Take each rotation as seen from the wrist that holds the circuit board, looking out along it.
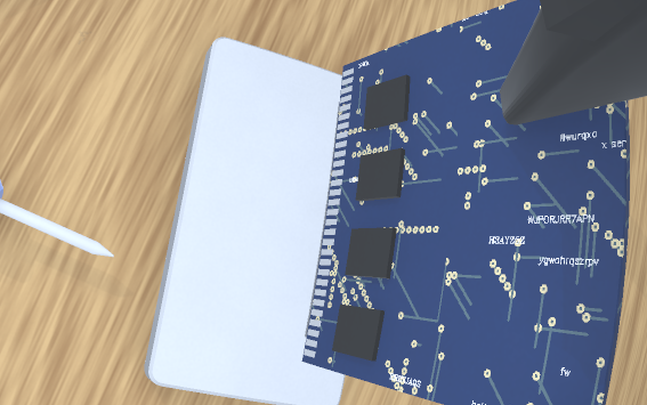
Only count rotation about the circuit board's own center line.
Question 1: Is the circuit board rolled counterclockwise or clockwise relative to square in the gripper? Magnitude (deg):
clockwise, 11 degrees
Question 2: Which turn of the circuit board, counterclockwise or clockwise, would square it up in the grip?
counterclockwise
